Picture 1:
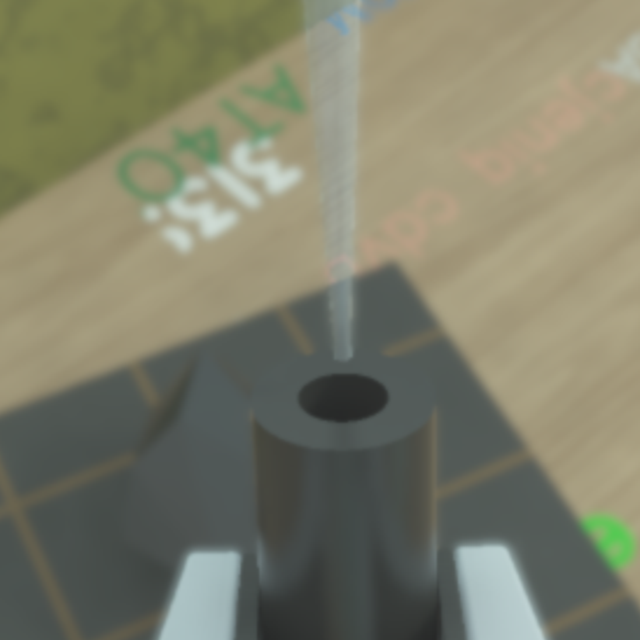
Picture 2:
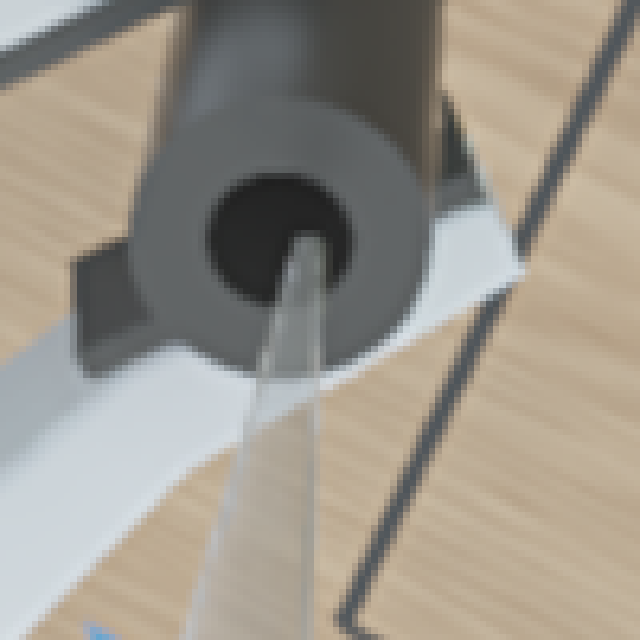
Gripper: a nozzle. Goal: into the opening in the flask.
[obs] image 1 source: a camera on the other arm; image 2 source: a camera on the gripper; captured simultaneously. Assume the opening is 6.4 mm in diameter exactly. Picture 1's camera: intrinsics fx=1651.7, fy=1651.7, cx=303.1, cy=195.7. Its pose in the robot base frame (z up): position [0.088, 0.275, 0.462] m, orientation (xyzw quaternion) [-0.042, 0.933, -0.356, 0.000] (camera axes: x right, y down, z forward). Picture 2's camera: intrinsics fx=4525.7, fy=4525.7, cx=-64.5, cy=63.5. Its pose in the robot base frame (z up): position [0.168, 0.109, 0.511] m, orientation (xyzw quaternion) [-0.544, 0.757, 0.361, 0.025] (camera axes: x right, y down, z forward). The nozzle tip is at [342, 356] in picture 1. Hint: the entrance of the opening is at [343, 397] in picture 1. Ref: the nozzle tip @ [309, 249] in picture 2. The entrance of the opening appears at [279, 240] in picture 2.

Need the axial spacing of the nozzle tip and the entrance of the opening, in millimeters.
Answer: 2.4
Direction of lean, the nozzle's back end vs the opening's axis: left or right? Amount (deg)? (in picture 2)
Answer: 1° left
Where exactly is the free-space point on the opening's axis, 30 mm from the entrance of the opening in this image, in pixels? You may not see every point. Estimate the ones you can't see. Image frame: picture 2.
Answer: [236, 555]
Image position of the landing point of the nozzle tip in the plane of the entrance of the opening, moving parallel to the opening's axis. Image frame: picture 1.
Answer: [343, 385]
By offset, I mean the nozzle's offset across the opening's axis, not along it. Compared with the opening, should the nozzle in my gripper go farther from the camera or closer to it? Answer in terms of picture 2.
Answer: It should go farther from the camera.
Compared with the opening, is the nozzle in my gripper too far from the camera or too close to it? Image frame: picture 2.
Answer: It's too close to the camera.
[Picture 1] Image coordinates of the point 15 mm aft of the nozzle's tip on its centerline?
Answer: [336, 161]
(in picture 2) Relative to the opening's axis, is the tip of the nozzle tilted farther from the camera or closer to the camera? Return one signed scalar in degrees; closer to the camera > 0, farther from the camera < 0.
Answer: 0
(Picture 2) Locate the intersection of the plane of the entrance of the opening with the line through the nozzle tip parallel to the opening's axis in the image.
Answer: [311, 228]
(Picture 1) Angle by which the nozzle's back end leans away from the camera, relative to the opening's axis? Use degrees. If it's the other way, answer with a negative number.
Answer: -1
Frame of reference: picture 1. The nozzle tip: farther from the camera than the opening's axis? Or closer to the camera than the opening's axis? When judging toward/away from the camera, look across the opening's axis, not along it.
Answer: Farther
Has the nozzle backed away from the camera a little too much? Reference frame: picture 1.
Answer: Yes
